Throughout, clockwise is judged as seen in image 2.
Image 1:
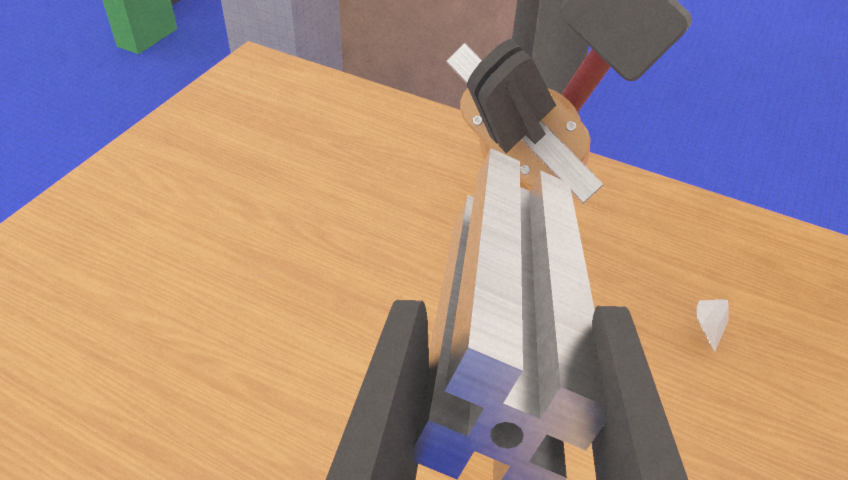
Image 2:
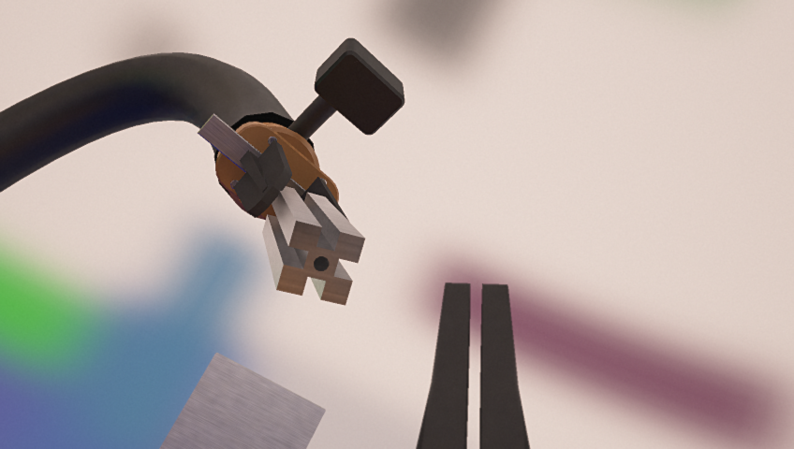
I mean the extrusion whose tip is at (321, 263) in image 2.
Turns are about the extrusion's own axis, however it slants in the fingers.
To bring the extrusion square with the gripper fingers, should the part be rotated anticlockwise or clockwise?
clockwise

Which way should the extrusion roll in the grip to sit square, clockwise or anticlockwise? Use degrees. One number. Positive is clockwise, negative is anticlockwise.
24.7
